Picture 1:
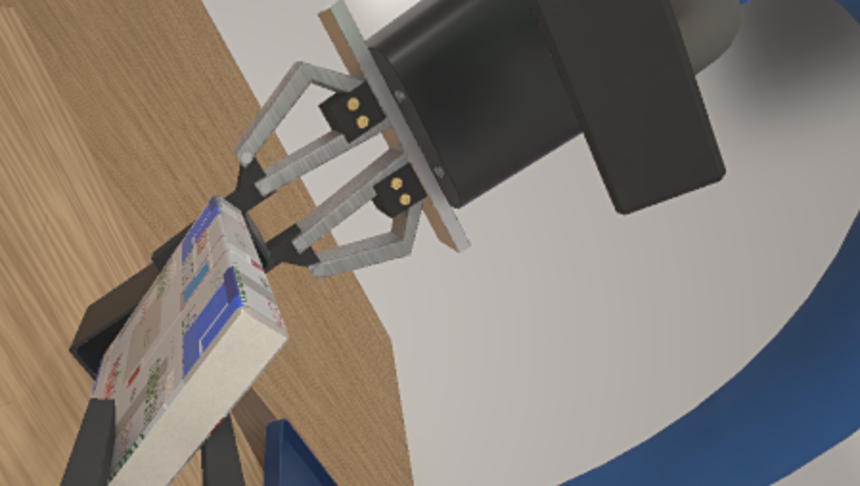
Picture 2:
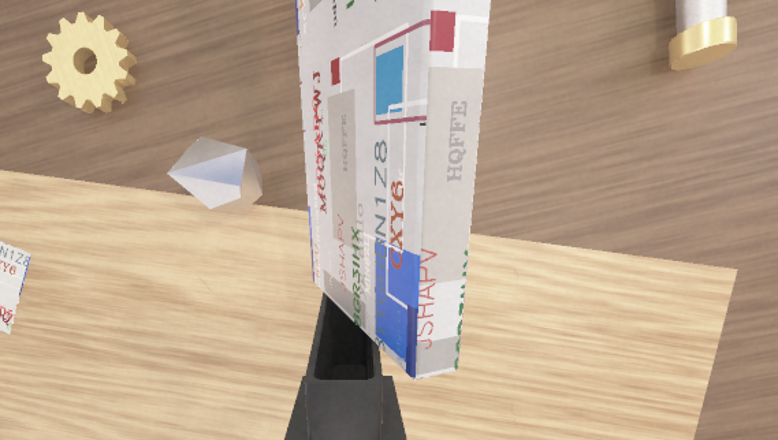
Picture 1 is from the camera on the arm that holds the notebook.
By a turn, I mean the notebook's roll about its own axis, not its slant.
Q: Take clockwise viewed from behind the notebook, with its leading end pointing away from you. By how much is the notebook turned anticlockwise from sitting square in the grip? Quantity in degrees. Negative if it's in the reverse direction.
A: -31.5
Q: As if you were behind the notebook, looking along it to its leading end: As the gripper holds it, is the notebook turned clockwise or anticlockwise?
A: clockwise
